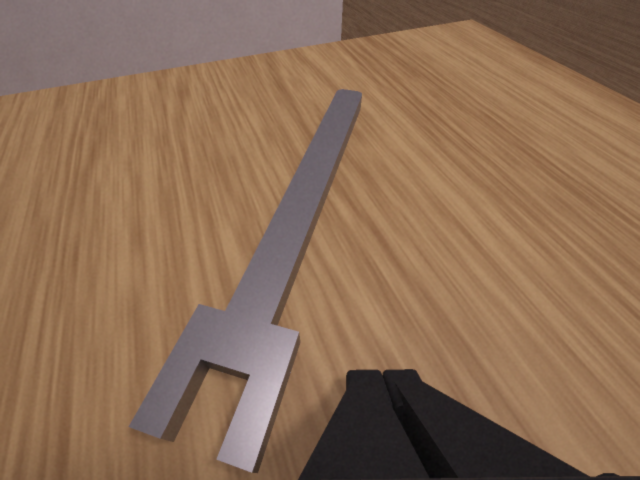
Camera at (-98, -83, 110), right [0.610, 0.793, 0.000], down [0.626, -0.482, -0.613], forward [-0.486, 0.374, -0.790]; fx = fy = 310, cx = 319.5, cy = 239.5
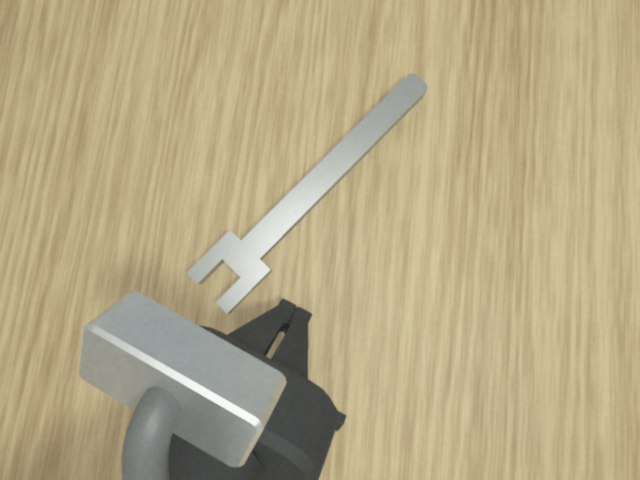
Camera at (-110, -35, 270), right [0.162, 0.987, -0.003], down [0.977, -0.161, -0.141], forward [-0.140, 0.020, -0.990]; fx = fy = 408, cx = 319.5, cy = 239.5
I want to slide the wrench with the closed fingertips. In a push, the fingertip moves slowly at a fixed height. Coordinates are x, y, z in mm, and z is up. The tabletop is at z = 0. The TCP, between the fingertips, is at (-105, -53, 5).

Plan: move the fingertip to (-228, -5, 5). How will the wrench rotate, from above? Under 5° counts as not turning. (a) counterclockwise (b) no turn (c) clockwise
a

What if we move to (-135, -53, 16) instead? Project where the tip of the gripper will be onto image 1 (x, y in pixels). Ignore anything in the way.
(322, 300)

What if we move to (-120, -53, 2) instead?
(350, 351)

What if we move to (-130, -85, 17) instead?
(243, 375)
